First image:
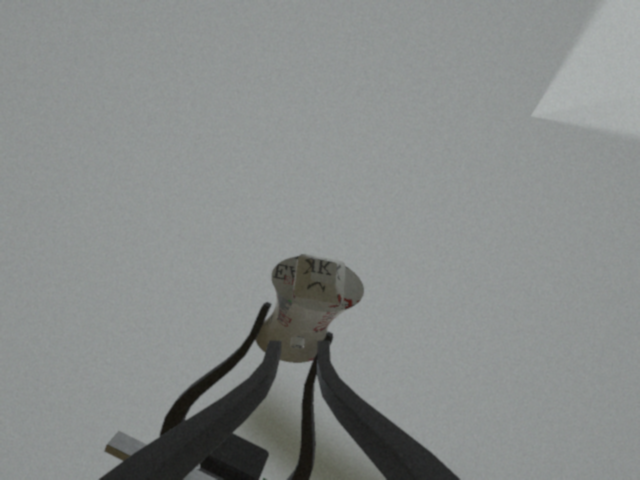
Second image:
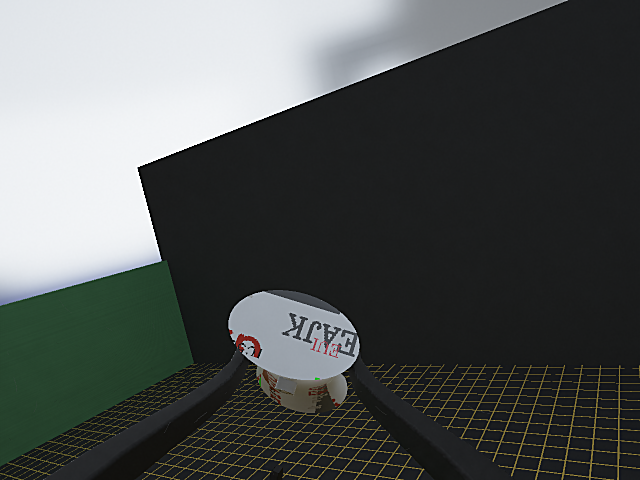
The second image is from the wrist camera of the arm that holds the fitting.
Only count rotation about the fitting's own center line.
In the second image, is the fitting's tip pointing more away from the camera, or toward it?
away
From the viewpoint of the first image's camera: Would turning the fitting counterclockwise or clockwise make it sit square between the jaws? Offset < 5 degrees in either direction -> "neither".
clockwise
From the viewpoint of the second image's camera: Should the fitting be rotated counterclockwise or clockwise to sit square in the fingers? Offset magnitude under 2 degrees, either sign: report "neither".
counterclockwise
